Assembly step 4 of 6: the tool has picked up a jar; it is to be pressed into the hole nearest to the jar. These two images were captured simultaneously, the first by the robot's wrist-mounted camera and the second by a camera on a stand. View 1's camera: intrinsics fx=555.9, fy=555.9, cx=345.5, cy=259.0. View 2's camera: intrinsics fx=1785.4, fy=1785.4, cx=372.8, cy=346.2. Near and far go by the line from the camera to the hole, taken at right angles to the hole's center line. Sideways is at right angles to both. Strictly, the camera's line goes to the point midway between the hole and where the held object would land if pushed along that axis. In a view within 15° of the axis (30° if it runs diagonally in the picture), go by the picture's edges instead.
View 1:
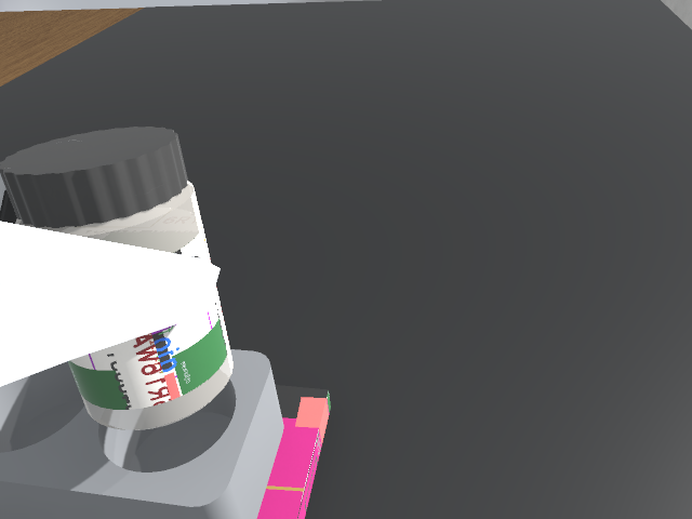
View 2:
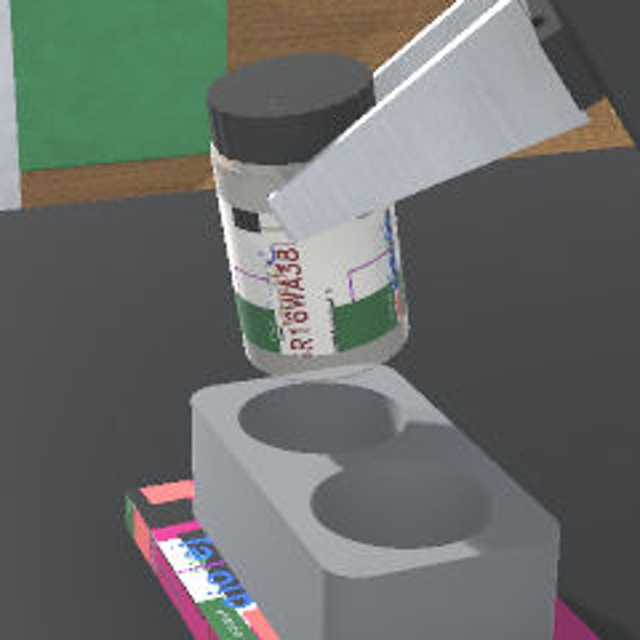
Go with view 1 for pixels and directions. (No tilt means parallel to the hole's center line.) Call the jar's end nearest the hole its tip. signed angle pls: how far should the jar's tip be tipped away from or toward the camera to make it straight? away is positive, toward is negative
+10°

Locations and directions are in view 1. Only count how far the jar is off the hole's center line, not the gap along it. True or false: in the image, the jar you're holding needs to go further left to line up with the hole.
True

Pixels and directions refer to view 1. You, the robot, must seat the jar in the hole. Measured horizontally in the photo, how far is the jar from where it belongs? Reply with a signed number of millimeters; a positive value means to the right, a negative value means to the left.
+1.5 mm

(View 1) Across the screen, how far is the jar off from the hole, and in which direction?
1.5 mm to the right

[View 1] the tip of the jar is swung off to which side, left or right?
left

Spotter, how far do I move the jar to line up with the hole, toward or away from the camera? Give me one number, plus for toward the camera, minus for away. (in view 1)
-5.5 mm

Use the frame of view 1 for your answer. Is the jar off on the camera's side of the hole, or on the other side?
the camera's side

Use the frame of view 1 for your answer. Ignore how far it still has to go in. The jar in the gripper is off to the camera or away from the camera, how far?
To the camera, 5.5 mm.
